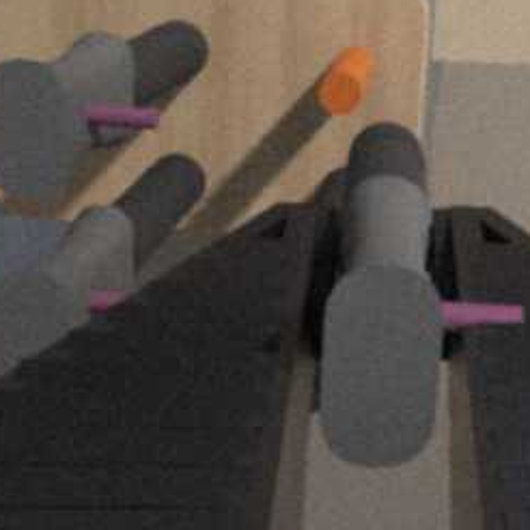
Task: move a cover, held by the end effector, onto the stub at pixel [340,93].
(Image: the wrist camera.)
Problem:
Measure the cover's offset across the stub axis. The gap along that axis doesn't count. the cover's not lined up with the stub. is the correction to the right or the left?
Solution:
to the left
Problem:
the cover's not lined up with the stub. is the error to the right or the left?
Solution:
to the right
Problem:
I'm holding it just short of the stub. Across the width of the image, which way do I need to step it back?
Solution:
To the left.
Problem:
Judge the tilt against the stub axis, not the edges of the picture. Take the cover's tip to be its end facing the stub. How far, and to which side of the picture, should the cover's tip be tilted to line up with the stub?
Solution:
2° to the right
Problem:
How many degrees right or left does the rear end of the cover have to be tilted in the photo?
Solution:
2° left.
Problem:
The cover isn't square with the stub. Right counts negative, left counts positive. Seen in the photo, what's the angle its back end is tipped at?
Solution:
-2°
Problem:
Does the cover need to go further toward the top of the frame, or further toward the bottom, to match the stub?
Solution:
Further toward the top
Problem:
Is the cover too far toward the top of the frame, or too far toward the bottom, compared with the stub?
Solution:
Too far toward the bottom
